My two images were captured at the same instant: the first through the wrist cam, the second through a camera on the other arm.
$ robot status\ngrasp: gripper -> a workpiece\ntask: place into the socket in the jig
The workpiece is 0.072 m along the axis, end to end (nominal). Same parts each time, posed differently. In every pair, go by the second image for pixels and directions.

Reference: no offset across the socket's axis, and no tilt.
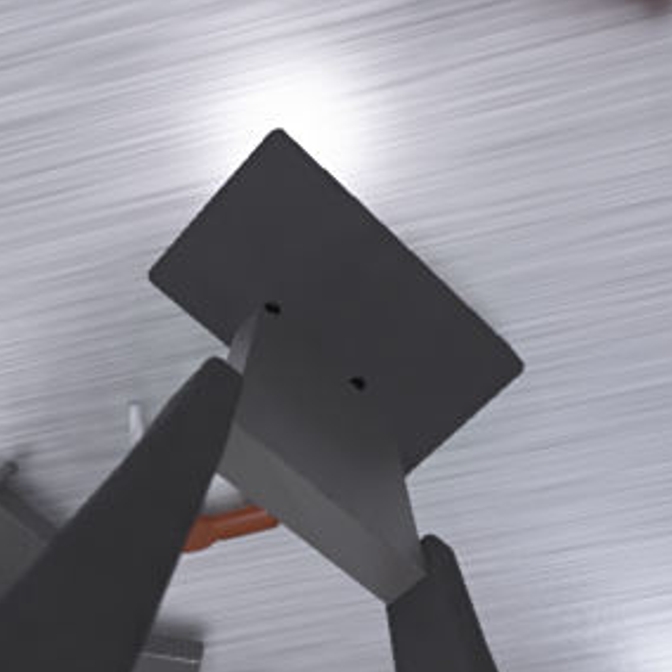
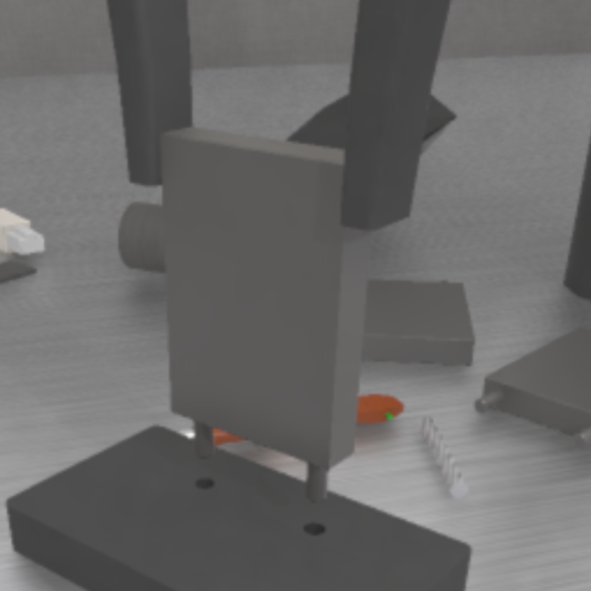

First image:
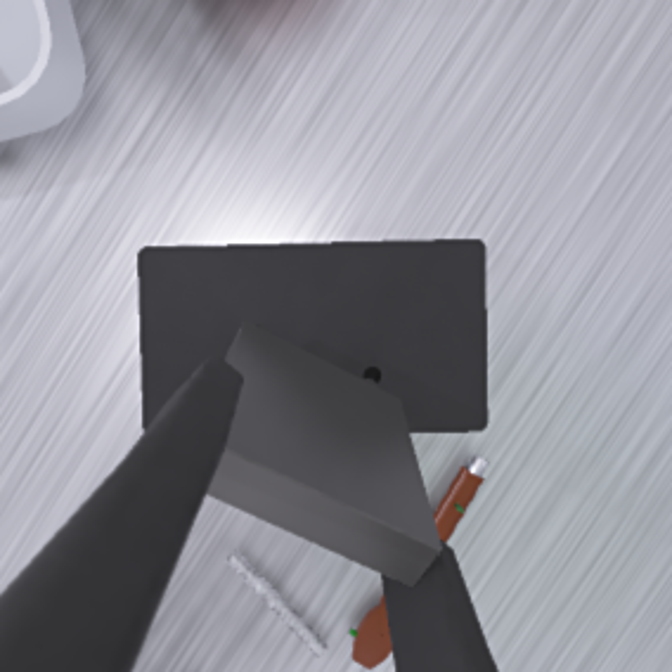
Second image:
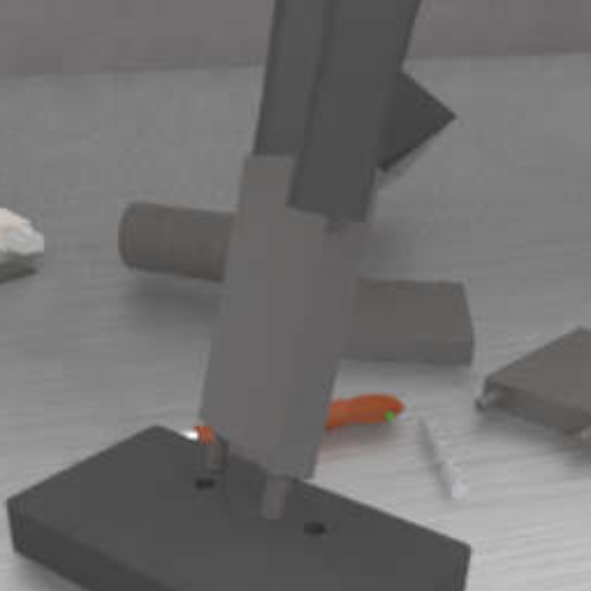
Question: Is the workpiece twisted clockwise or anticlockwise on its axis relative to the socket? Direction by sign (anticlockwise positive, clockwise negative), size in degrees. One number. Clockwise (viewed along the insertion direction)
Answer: -30
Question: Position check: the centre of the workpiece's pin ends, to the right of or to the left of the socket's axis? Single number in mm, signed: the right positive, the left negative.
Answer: -4

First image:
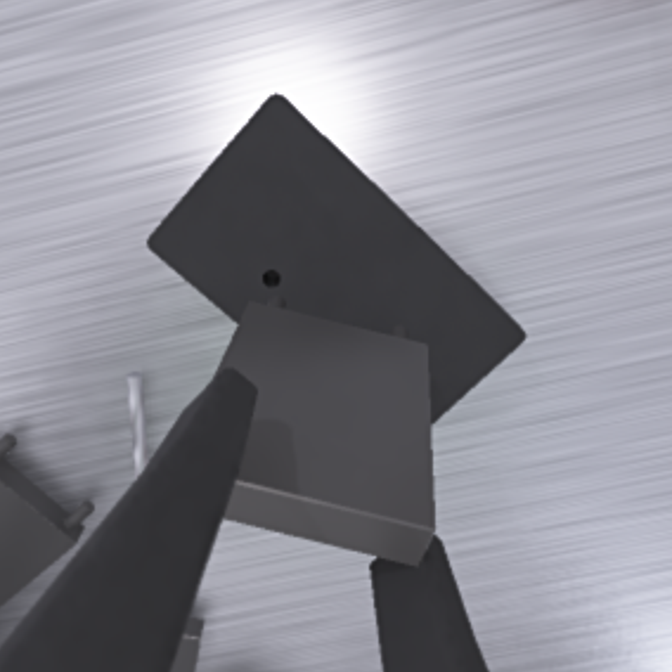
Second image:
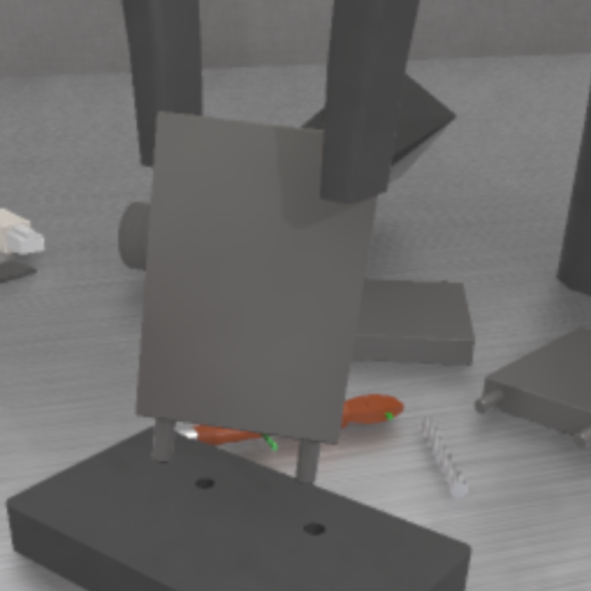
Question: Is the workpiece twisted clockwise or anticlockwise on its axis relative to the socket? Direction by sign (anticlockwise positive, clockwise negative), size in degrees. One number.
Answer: 30
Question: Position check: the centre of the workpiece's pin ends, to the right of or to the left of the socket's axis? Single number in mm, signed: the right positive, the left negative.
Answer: -6

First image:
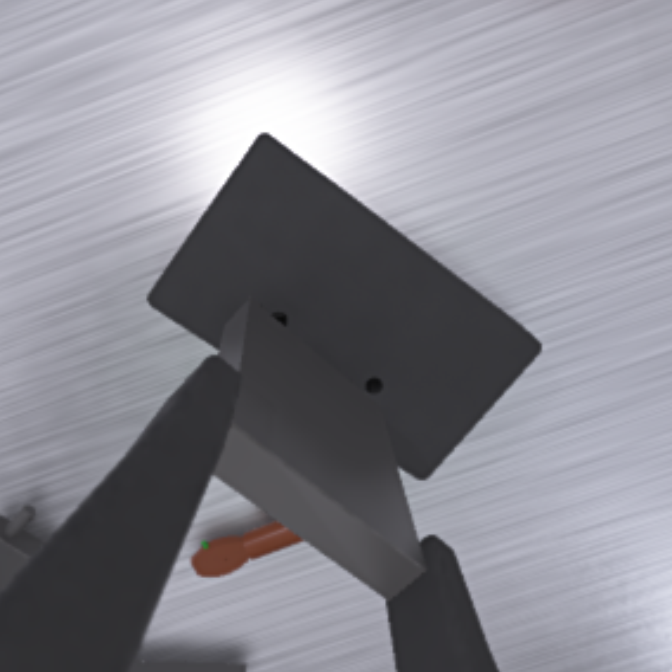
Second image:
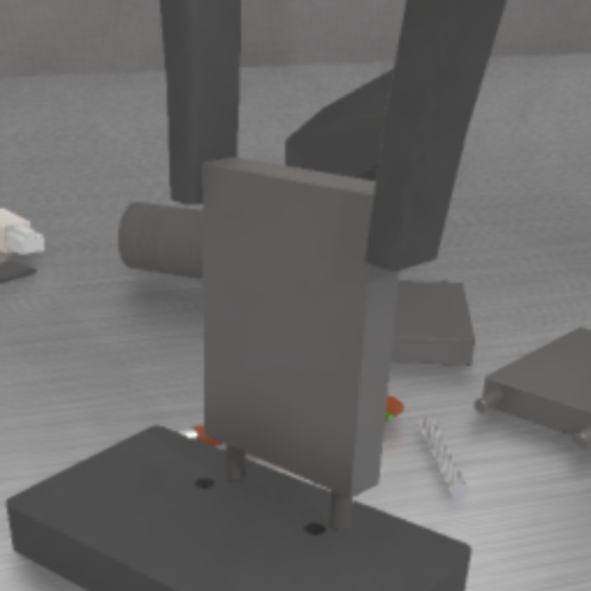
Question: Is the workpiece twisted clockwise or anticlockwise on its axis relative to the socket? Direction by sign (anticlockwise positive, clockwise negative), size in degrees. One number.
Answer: -6
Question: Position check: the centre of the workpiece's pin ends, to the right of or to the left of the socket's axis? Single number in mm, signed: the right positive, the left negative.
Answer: 7

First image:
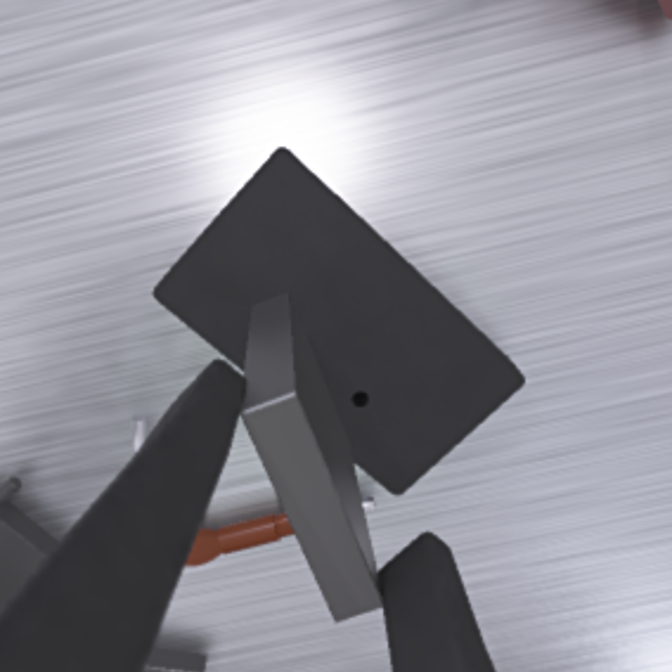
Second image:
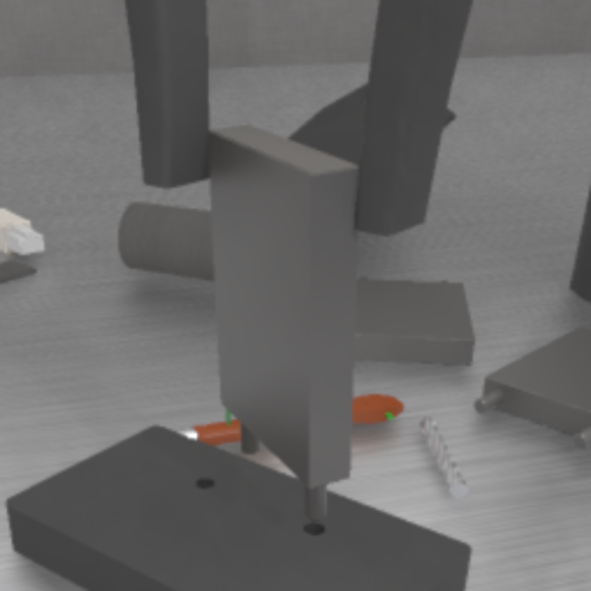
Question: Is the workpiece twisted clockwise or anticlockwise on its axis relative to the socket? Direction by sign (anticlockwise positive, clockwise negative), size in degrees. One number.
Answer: -27
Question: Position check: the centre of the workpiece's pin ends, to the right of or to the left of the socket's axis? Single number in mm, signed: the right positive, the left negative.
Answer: 5
